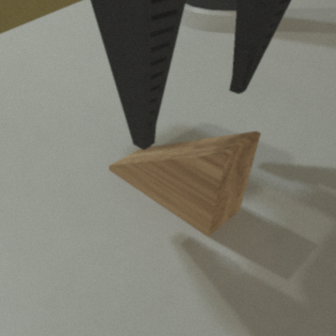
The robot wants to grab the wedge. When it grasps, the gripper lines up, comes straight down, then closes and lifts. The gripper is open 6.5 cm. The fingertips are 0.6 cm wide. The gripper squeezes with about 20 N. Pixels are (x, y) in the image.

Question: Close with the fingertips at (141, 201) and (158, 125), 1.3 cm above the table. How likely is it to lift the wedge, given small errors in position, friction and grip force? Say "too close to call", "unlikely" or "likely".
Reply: unlikely
